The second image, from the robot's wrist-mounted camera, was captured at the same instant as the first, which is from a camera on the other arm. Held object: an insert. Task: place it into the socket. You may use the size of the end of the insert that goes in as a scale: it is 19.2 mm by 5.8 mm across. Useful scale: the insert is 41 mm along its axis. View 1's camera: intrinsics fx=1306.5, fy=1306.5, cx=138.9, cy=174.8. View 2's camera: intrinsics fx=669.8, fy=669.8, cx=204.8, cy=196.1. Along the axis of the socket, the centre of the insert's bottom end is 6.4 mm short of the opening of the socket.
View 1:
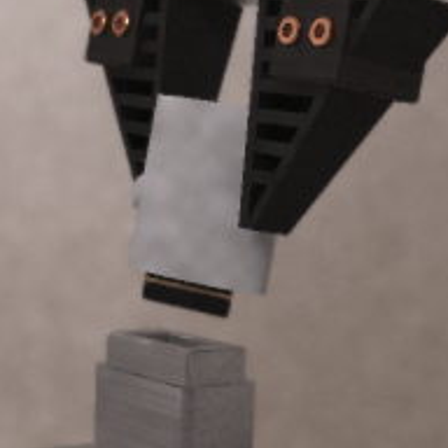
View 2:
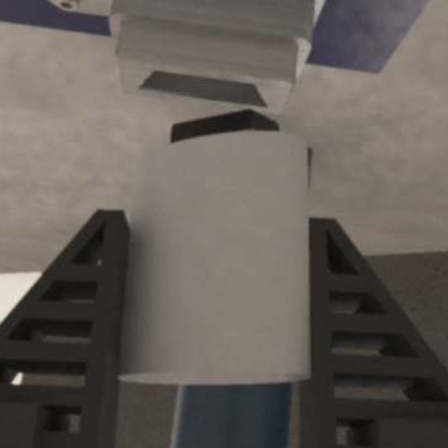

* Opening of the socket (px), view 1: [174, 338]
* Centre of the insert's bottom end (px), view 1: [189, 308]
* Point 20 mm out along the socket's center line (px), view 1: [177, 239]
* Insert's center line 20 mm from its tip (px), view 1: [207, 209]
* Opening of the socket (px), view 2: [203, 88]
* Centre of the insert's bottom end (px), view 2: [218, 123]
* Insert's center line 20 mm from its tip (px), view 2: [213, 238]
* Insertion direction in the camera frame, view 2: [0.13, -0.96, 0.26]
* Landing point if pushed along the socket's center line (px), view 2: [222, 88]
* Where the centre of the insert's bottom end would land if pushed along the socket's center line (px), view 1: [188, 340]
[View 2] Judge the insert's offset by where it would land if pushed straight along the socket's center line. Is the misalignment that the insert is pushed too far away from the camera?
No
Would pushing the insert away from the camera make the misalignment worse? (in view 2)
No
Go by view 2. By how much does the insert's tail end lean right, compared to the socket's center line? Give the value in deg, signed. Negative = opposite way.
4.5
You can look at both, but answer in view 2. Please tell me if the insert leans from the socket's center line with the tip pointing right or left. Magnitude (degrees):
4.5° left
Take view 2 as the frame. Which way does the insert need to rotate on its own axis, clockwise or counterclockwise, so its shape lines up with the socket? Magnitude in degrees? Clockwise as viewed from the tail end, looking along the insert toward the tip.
29.2° clockwise
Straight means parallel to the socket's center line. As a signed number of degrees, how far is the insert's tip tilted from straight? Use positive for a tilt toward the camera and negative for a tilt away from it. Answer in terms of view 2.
-7.3°
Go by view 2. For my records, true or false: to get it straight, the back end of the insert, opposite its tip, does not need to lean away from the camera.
False
